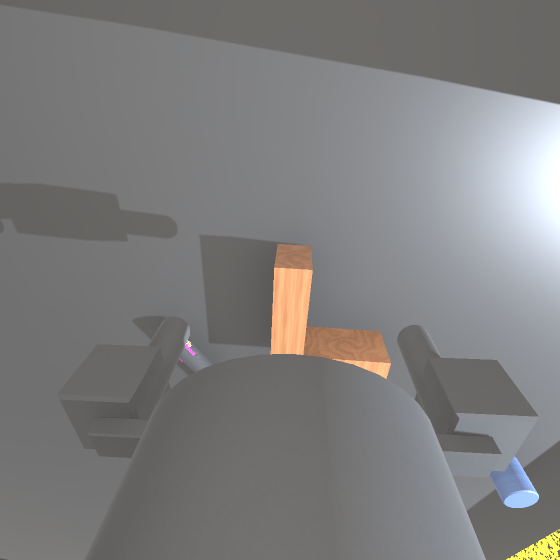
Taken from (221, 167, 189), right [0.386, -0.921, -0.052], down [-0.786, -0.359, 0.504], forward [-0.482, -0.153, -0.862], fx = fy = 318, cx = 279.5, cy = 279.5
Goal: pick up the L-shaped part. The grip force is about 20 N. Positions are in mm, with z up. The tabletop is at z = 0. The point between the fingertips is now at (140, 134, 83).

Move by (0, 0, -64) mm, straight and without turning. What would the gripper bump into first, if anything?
Nothing
